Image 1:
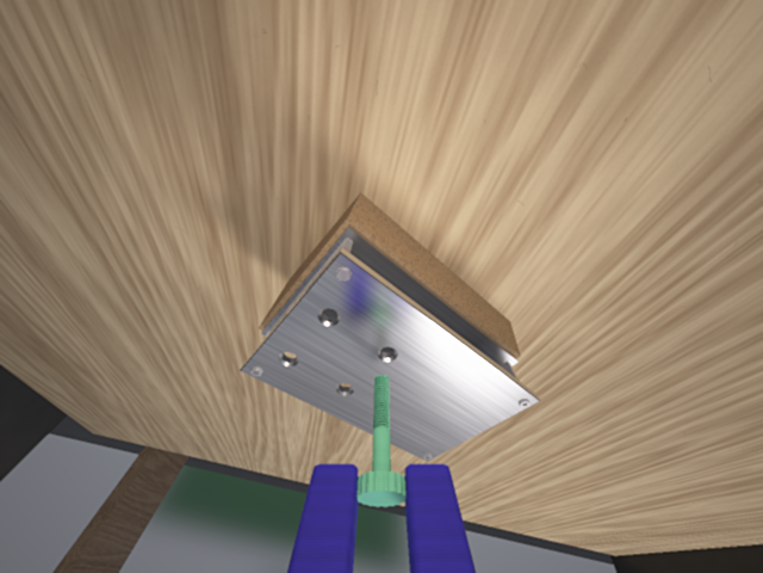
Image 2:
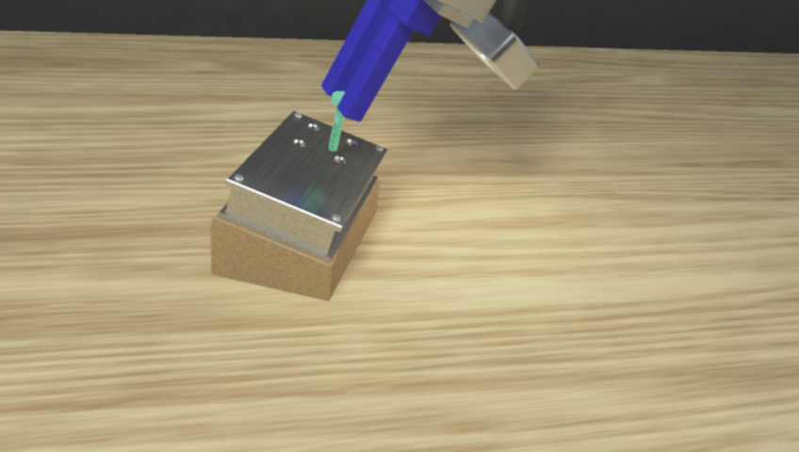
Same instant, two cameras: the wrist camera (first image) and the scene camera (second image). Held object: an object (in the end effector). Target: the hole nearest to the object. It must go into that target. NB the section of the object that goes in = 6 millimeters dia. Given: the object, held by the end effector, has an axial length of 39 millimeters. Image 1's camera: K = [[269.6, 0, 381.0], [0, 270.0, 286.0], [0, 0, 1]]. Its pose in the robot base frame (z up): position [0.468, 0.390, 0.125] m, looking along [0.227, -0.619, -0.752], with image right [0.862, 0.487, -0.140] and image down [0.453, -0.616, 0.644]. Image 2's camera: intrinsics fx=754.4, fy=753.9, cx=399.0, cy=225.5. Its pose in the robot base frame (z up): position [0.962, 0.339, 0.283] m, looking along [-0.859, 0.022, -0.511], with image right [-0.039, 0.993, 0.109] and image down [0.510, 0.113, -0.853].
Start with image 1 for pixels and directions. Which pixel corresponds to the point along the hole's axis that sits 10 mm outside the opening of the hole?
(388, 373)

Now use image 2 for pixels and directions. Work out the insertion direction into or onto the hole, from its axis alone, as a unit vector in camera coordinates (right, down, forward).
[-0.31, 0.79, 0.53]

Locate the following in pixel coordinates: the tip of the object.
(332, 148)

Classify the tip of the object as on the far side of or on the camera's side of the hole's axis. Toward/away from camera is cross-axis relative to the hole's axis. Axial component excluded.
camera's side

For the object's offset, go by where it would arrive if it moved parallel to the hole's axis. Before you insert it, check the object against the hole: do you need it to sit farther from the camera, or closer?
Farther

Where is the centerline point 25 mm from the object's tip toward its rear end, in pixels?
(339, 116)

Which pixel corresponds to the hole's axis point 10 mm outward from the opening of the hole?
(344, 147)

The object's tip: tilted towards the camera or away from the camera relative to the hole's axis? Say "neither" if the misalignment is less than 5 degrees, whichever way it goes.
neither

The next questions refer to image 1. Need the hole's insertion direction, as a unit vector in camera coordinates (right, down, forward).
[0.00, -0.52, 0.85]

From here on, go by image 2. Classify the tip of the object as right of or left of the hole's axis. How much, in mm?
left, 6.8 mm

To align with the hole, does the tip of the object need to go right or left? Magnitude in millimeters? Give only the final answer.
right, 6.8 mm

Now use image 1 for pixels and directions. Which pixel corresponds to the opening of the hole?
(387, 354)

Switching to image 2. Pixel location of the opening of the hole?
(340, 159)

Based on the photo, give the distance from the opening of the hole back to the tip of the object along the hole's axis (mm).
6.9 mm

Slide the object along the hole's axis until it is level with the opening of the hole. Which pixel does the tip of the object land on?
(330, 157)

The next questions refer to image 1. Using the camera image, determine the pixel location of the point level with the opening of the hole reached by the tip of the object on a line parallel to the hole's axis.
(381, 365)

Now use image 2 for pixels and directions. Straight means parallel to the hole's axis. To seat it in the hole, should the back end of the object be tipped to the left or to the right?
right

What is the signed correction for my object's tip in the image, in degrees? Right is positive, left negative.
-4.9°

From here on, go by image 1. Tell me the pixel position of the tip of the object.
(381, 378)

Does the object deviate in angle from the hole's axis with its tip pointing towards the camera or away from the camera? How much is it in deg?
towards, 5.8 degrees

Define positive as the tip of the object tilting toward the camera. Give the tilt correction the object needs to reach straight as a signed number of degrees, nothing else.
-5.8
